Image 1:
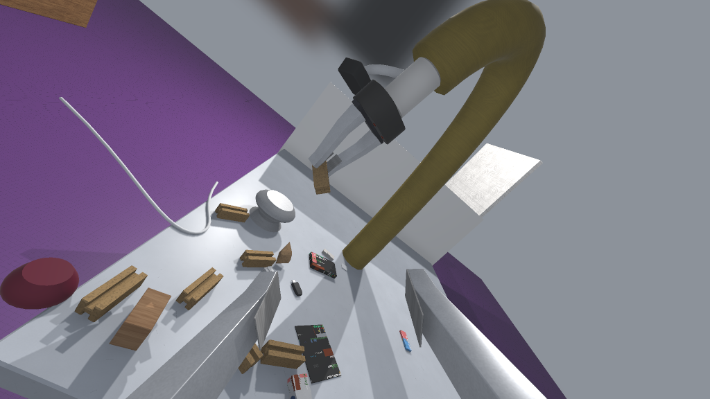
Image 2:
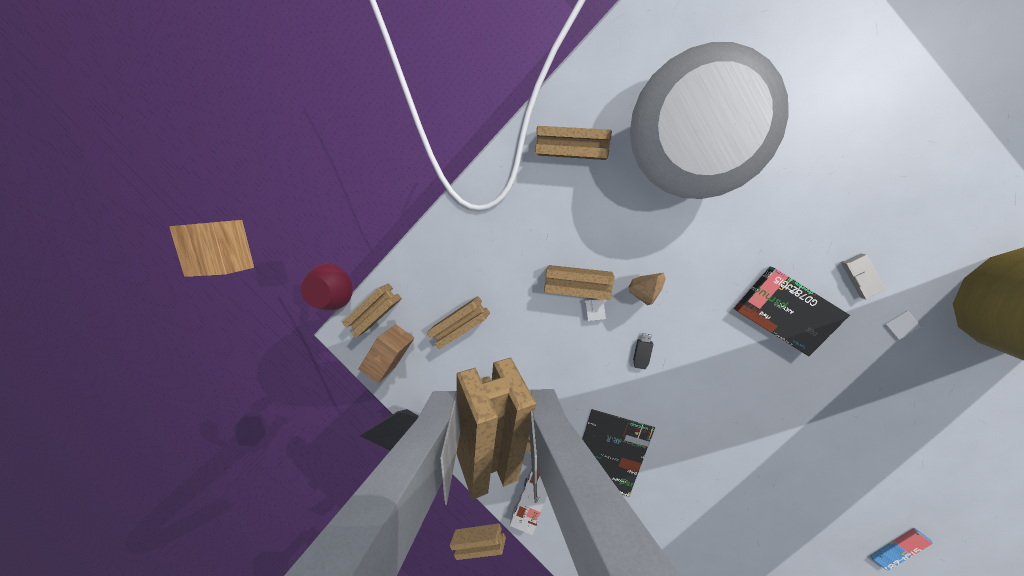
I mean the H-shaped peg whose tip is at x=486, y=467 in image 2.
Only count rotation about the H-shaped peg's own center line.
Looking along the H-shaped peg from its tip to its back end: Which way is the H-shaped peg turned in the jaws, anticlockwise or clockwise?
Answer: Clockwise

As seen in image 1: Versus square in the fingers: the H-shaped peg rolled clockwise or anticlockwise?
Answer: Clockwise

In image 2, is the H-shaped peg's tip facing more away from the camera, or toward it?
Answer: Away
